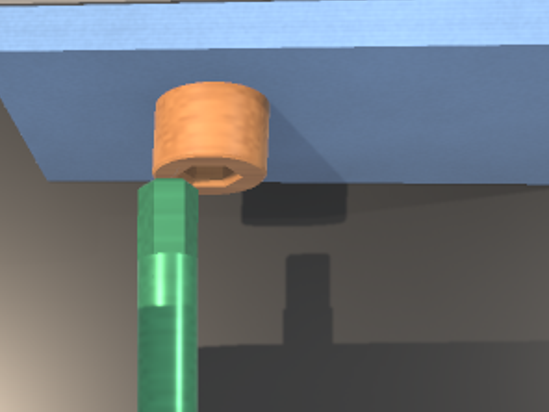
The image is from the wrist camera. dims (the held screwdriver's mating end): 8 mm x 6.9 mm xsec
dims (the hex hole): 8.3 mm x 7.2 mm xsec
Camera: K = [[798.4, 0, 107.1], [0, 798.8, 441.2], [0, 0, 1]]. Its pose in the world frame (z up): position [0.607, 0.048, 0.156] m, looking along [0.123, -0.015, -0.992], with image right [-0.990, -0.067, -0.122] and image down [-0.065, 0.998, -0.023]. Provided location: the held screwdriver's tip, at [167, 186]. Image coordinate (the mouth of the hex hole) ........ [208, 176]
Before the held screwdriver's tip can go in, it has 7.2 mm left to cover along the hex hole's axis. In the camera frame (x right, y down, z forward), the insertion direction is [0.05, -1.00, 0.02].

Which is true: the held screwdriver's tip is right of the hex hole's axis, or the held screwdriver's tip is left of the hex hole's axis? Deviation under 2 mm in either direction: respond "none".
Left
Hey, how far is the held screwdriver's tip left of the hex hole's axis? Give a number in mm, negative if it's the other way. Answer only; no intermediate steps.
5.8
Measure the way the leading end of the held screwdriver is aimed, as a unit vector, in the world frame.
[0.06, -1.00, 0.00]
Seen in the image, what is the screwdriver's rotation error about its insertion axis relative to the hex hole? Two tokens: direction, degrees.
clockwise 6
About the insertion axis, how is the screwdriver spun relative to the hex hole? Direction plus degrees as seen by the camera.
CW 6°
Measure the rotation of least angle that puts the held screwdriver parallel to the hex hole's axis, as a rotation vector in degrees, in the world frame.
[0, 0, -3]
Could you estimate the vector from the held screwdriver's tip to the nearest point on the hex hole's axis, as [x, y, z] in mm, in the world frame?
[-5.2, -0.1, -16.8]
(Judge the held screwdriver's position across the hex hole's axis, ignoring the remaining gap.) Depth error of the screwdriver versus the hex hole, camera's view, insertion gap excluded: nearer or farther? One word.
nearer
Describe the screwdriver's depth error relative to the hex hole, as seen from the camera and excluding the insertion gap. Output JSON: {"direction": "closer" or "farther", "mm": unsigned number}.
{"direction": "closer", "mm": 16.6}
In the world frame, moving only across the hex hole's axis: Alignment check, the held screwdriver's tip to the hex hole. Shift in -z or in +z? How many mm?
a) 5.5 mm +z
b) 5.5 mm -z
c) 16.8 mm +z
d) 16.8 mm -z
d
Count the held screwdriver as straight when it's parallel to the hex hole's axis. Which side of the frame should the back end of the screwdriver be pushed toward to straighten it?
Left
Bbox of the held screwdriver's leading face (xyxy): [143, 178, 192, 193]
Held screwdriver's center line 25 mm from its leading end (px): [167, 373]
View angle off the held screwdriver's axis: 71°
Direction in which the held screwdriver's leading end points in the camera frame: [0.00, -1.00, 0.02]
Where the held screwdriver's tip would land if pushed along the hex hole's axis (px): [170, 132]
